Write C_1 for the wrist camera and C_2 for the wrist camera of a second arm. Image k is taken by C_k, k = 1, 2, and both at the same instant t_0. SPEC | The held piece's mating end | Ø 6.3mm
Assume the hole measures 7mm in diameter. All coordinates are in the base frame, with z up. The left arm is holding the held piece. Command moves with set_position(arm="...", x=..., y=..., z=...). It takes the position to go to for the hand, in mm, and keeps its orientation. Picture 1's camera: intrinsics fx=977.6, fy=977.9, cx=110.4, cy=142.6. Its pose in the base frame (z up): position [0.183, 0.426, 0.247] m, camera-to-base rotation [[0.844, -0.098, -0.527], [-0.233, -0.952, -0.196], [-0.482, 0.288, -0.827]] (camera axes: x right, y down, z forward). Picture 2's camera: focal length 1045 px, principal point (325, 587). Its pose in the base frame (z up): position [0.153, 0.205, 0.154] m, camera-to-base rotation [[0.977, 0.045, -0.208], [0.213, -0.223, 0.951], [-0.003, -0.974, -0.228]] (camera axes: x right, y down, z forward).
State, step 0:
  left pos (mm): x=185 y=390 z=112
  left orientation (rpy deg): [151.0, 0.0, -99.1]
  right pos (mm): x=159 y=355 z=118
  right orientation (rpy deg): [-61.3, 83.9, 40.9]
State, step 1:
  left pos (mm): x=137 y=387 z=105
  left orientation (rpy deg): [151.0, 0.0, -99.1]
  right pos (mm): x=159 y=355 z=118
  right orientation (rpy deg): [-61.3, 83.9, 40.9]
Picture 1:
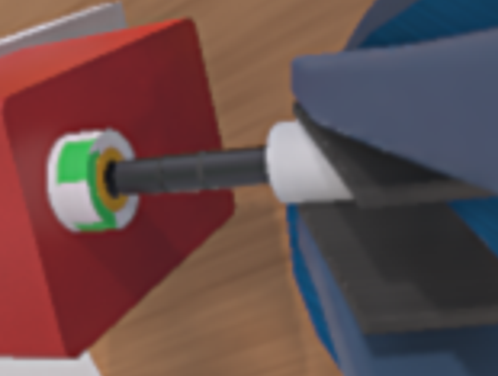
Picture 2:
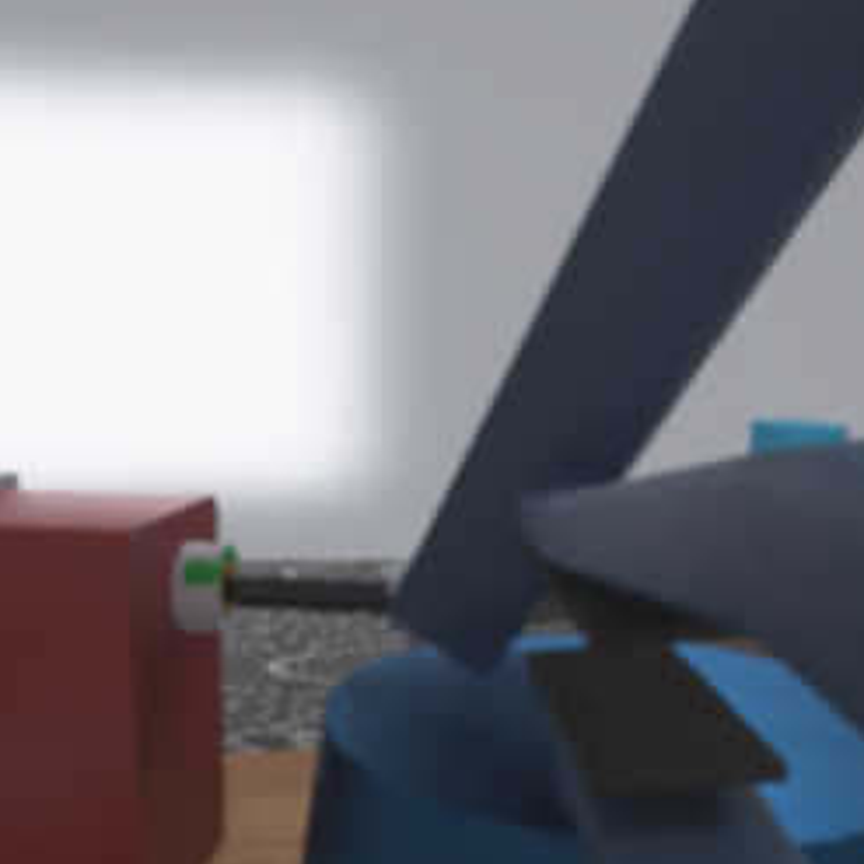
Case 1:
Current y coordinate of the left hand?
387

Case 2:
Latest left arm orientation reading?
[151.0, 0.0, -99.1]

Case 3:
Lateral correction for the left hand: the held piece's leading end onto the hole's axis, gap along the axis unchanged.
set_position(arm="left", x=137, y=387, z=105)
